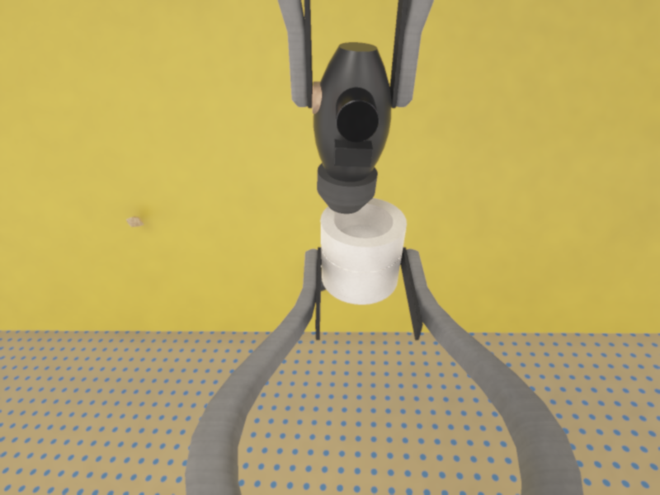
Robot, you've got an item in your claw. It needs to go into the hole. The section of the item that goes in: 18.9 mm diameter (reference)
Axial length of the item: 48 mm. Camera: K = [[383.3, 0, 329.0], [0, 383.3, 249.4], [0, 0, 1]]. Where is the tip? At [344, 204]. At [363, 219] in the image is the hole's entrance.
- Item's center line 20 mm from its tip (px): [349, 148]
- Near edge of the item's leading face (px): [343, 213]
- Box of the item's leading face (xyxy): [327, 194, 361, 213]
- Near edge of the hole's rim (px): [363, 238]
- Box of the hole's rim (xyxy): [334, 203, 393, 238]
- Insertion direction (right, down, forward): [0.00, 0.76, 0.65]
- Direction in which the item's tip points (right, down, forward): [-0.04, 0.76, 0.65]
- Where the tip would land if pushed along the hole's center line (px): [344, 212]

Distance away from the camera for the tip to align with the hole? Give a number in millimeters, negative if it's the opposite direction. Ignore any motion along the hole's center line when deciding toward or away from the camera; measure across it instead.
-3.6

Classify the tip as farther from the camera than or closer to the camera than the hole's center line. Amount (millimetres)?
3.6 mm farther

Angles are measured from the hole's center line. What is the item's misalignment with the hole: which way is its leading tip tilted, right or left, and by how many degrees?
Left, 2.6 degrees
